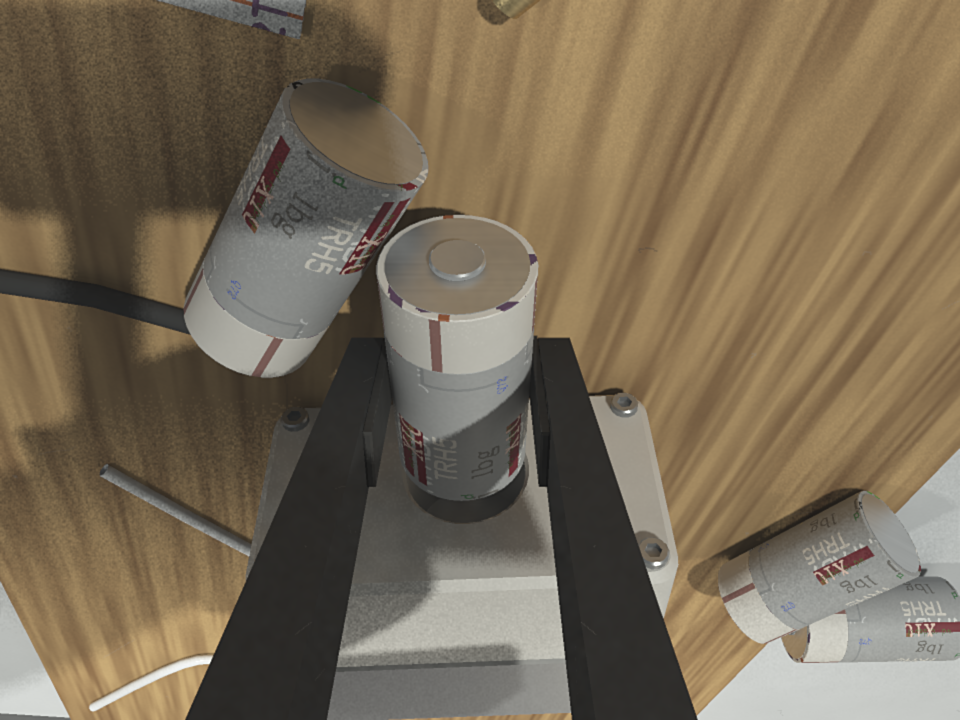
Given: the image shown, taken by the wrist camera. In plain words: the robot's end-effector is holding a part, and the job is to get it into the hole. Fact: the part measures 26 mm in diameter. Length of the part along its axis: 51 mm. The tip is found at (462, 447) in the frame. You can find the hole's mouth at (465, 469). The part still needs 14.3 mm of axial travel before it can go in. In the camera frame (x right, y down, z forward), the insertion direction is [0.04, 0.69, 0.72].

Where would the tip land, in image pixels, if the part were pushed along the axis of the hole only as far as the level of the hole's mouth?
(466, 487)
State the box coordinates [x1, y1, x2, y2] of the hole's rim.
[406, 423, 525, 520]
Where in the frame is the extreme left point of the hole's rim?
(406, 474)
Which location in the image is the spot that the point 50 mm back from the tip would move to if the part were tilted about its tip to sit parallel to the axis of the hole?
(445, 258)
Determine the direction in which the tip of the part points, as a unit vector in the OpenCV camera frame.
[0.00, 0.67, 0.74]
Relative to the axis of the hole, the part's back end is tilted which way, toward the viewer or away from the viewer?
Toward
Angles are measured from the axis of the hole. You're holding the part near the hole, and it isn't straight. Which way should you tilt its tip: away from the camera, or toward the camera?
toward
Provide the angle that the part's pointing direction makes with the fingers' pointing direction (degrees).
71.4 deg
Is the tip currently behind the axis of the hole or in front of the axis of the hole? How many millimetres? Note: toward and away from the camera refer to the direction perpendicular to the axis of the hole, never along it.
In front, 4.9 mm
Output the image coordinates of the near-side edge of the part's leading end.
(467, 501)
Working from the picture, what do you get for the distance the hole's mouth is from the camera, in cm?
18.2 cm
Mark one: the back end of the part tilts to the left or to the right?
right
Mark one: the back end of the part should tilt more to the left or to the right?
left
